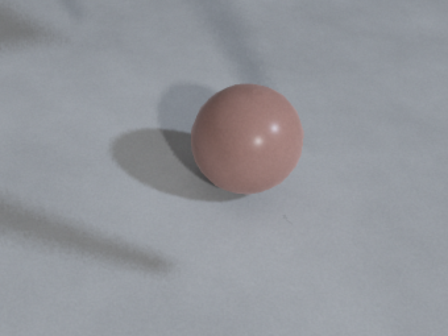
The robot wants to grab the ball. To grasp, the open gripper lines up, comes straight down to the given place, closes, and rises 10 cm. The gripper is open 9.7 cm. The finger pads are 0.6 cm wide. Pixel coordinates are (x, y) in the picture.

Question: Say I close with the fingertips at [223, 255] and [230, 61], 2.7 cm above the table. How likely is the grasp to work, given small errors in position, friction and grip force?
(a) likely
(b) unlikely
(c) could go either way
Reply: c
